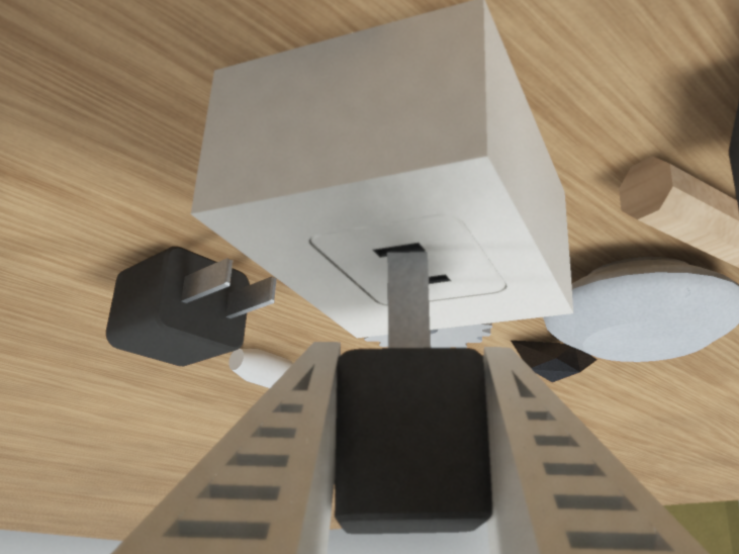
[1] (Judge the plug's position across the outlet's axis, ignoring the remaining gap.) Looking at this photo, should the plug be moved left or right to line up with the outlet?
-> It should be moved right.
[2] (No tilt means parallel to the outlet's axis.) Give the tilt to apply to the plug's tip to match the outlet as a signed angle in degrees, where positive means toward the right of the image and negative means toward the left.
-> +3°
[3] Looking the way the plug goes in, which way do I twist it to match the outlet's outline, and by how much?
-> Counterclockwise, 23°
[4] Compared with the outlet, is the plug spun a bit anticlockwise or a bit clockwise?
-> clockwise
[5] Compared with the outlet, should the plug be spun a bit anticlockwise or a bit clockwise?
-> anticlockwise
